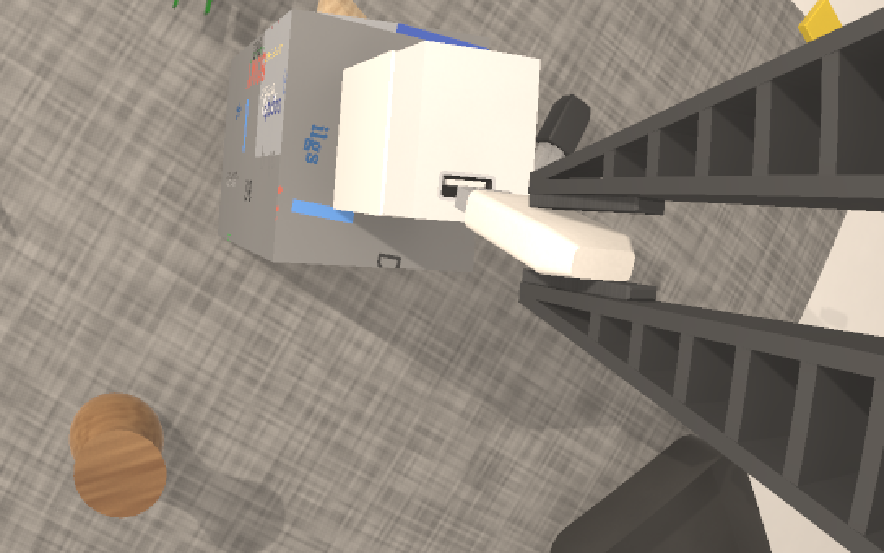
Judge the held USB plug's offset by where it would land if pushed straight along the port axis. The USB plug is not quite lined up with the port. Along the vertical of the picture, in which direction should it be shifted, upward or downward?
Upward

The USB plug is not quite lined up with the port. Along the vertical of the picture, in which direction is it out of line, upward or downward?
Downward

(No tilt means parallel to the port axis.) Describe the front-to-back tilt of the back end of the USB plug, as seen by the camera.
Leaning toward the camera

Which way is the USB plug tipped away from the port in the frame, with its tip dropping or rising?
rising

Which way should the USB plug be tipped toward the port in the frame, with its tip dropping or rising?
dropping

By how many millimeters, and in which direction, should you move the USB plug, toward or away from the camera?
2.1 mm away from the camera
